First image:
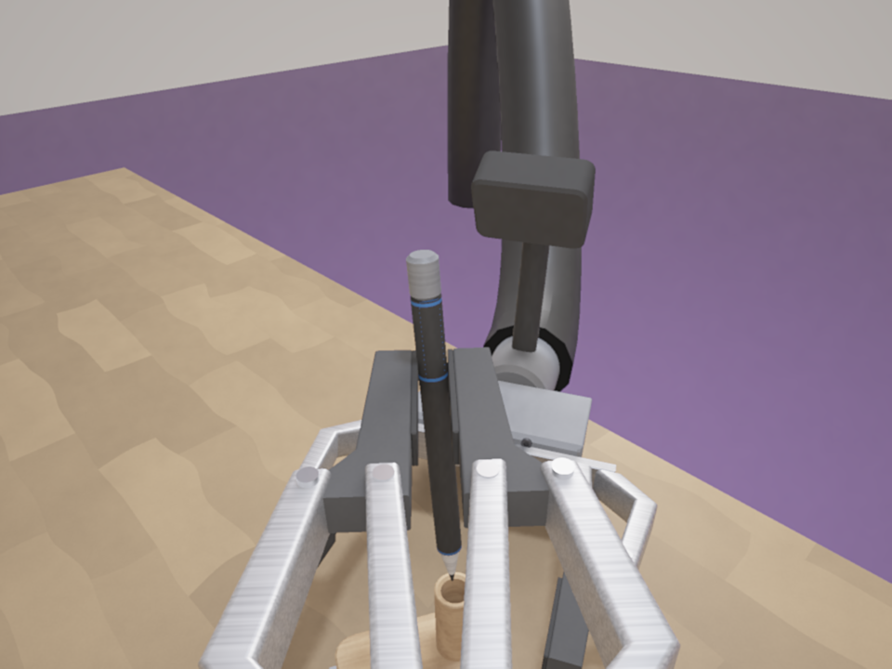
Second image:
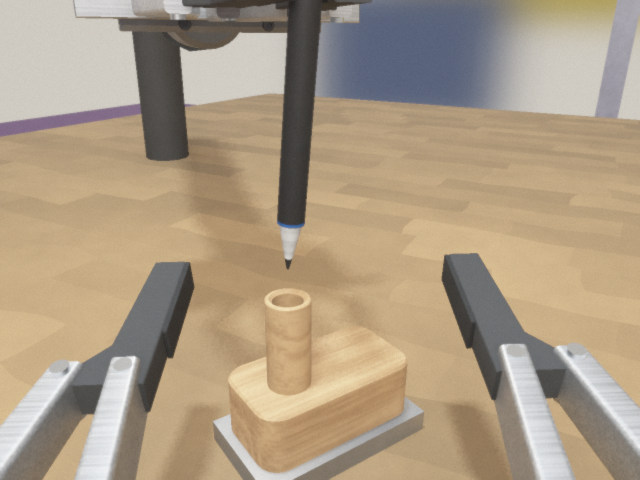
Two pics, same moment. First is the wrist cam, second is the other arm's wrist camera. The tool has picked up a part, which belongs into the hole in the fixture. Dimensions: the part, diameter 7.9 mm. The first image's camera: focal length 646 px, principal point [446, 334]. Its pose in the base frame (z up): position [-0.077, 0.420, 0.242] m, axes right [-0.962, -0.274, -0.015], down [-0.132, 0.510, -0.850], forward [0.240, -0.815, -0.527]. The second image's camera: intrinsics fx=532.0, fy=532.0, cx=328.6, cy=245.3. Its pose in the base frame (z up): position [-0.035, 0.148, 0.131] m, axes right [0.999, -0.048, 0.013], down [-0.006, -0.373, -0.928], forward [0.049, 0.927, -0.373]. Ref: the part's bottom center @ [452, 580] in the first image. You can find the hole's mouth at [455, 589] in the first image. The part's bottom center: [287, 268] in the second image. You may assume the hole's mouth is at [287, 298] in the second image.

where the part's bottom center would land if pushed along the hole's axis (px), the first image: [452, 596]

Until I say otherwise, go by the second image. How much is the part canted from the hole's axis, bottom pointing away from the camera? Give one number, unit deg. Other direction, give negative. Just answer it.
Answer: 3.6

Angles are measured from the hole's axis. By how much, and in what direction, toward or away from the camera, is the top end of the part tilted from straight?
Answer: 3.6° toward the camera

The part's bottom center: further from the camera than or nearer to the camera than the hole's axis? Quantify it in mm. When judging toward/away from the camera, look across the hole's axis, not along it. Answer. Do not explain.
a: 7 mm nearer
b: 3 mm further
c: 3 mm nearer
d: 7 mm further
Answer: b

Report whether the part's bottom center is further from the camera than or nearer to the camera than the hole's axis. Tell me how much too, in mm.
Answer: further, 3 mm
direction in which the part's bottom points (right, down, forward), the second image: [-0.09, 0.90, 0.42]
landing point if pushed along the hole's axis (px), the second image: [288, 293]

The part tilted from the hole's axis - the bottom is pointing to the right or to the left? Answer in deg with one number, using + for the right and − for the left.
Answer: -4.2

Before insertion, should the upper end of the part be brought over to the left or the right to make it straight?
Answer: left
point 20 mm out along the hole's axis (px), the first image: [454, 548]
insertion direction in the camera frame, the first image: [0.01, 0.85, 0.53]
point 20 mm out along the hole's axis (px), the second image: [286, 234]

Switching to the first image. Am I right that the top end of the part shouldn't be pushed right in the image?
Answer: No

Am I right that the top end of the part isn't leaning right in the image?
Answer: Yes

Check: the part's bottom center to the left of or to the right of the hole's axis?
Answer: left

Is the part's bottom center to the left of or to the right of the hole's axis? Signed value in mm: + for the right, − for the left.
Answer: -1
